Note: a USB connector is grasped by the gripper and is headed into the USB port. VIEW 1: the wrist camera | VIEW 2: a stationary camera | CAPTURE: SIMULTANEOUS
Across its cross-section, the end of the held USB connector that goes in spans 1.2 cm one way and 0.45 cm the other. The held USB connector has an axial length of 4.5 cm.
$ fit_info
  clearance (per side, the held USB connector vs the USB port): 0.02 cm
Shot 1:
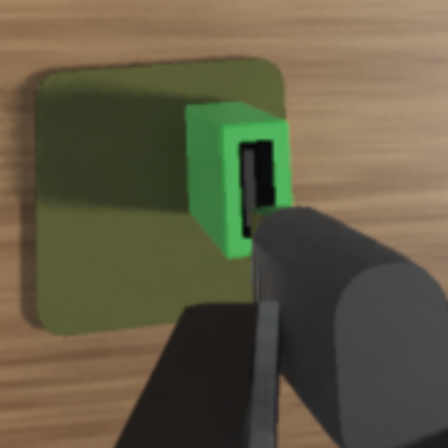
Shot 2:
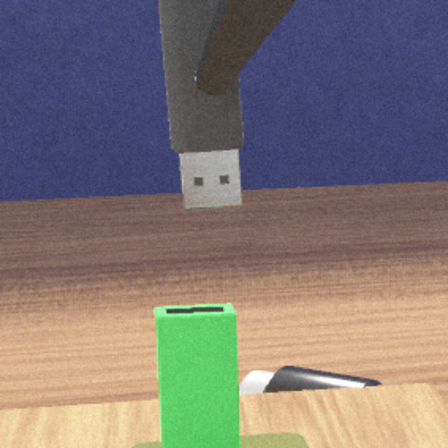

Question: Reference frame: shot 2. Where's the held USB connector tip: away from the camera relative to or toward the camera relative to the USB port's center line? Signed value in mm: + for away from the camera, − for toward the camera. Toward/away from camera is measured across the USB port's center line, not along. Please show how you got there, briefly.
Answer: Shot 2: tip at (212, 205), USB port at (195, 310)
Shot 1: tip at (272, 263), USB port at (257, 188)
Let g be the gap along the axis, d the offset away from shot 2's camera, and s the offset to the right in shot 2
s ≈ 4.5 mm
In shot 2 it looks 21.6 mm out along the axis: 0.97 g + 0.25 d = 21.6
In shot 1 it looks 5.9 mm out along the axis: 0.25 g + 0.79 d + 0.56 s = 5.9
Solving: g = 23.0 mm, d = -3.0 mm
Answer: -3.0
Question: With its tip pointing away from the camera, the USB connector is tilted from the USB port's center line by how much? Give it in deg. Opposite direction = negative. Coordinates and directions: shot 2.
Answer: 1
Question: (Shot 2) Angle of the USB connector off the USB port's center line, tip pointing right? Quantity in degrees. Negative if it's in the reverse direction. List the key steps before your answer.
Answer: Tip at (212, 205)
30 mm back along its center line: (200, 59)
If it were straight, that would be at (207, 59)
The difference has a component of 6.6 px left
At about 4.99 px/mm, that's 6.6 / 4.99 = 1.3 mm
Its tail end leans asin(1.3 / 30) = 2° that way, so its tip points right
Answer: 2
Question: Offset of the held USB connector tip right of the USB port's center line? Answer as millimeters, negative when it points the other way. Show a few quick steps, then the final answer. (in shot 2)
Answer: Tip at (212, 205), USB port at (195, 310)
Gap along the axis ≈ 23.1 mm
Pushed straight in, it lands at (216, 312)
Its miss has a component of 21.2 px right
Scale that way ≈ 4.7 px/mm
Offset = 21.2 / 4.7 = 4.5 mm
Answer: 4.5
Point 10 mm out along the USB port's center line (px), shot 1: (273, 200)
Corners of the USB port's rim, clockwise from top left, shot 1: (237, 141), (273, 138), (277, 235), (241, 239)
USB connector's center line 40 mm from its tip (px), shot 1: (377, 353)
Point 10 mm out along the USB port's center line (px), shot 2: (193, 264)
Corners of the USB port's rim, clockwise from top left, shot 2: (165, 308), (222, 305), (225, 311), (166, 314)
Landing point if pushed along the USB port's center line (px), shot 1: (234, 224)
